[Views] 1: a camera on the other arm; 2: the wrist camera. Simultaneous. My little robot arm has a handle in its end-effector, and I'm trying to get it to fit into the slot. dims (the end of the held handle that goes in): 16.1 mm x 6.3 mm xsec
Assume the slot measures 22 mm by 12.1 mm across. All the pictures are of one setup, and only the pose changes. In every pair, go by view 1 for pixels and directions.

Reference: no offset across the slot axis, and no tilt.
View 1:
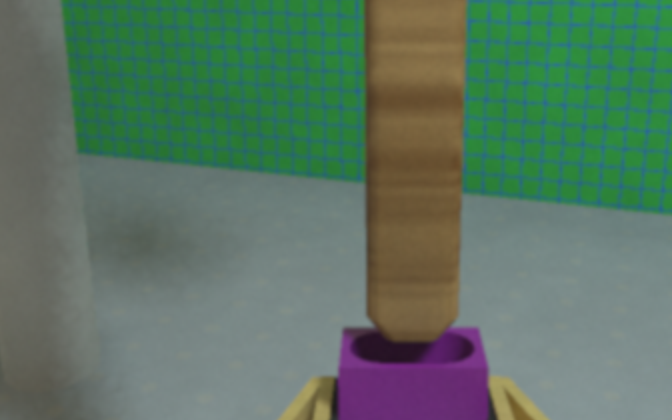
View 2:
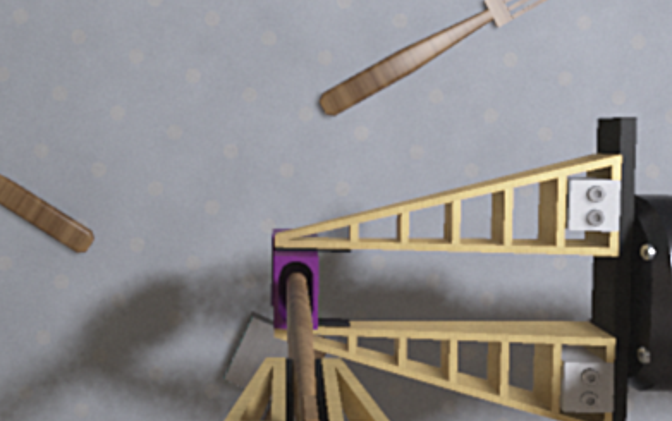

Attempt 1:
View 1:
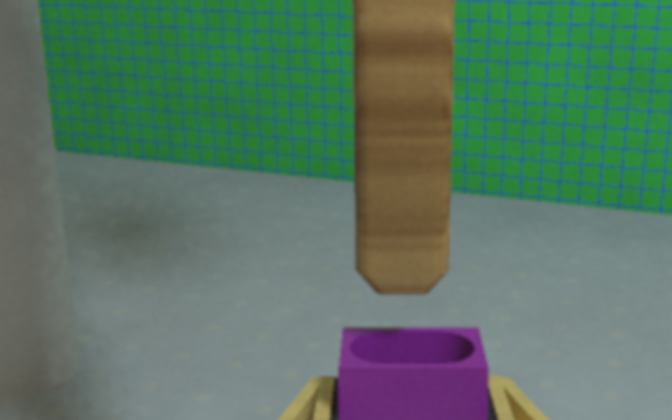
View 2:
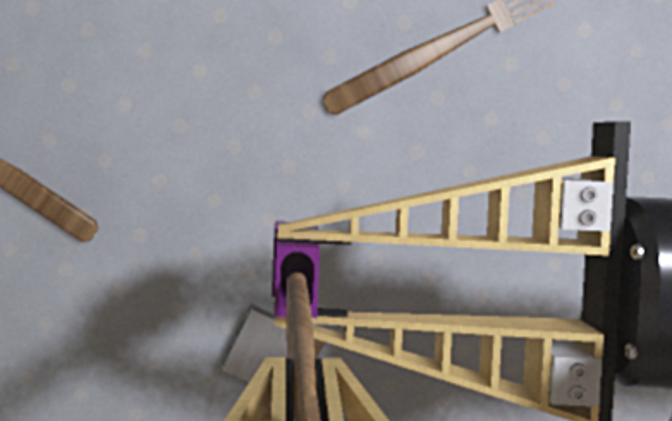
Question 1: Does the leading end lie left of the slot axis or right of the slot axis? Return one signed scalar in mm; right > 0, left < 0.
-1.8
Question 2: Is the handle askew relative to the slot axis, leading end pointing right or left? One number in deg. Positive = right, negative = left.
0
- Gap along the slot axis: 10.4 mm

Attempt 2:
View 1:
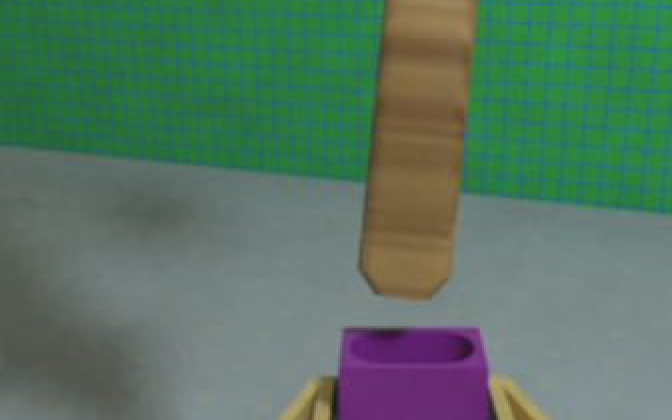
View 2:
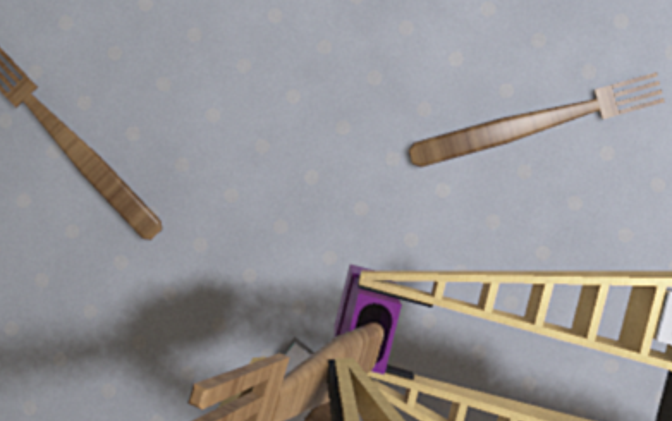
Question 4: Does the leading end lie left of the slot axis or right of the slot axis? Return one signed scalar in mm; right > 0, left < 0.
-1.9
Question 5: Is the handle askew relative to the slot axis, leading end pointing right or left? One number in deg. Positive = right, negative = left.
-5
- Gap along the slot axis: 9.4 mm

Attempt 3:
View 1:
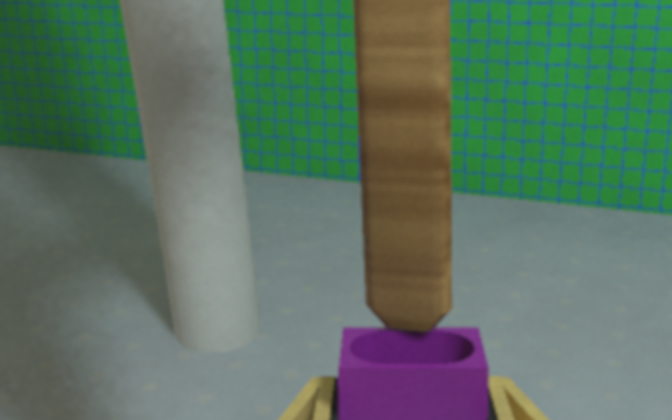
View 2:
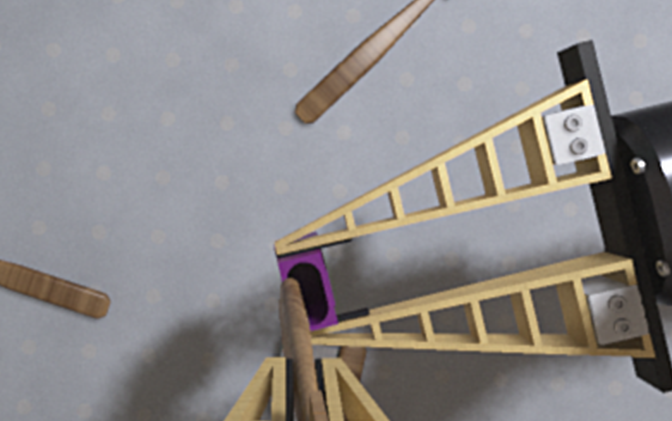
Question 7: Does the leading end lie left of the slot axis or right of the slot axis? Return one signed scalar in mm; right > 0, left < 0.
-0.6
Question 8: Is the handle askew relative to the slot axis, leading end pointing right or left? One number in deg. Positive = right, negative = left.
2
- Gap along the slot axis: 1.0 mm

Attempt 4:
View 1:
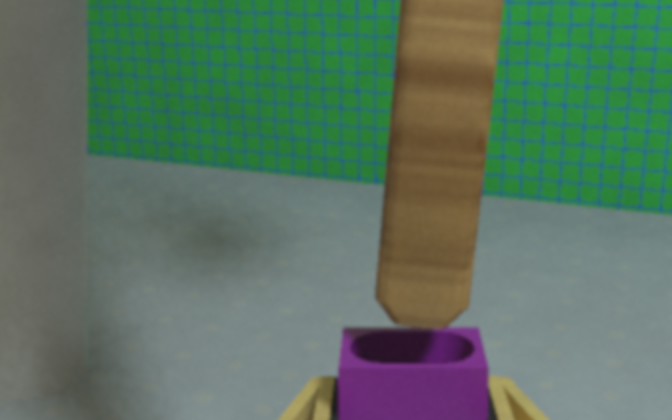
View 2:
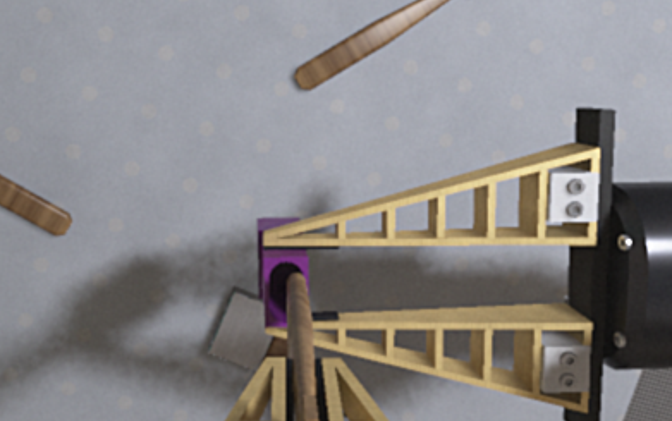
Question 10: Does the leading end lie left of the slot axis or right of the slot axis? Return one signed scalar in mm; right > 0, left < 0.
1.3
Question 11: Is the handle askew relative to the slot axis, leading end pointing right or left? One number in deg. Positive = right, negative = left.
-5
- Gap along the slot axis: 6.0 mm

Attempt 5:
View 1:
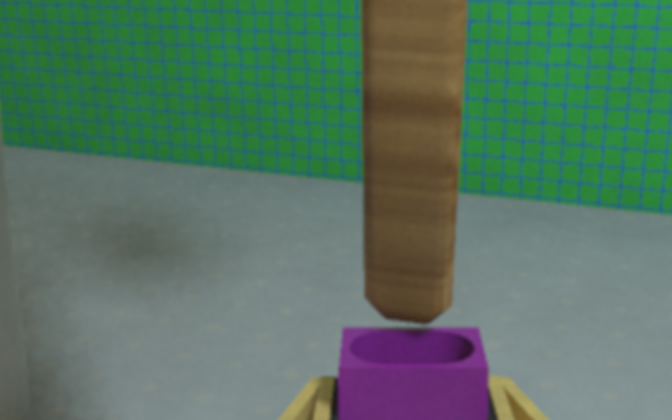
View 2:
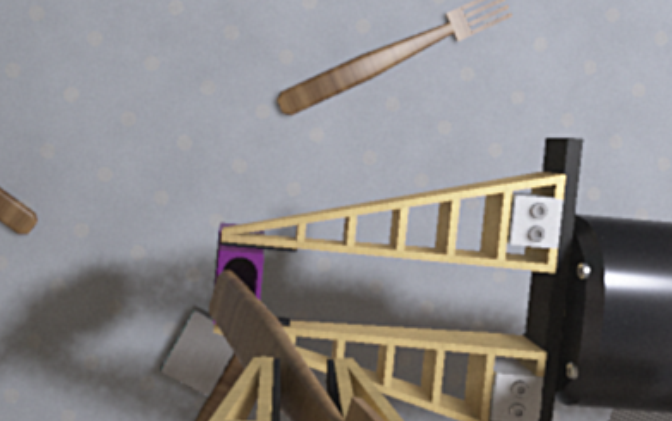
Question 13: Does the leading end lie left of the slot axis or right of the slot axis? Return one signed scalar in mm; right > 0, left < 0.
-0.9
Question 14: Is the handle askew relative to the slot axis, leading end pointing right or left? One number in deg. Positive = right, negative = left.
-1
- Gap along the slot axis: 2.9 mm
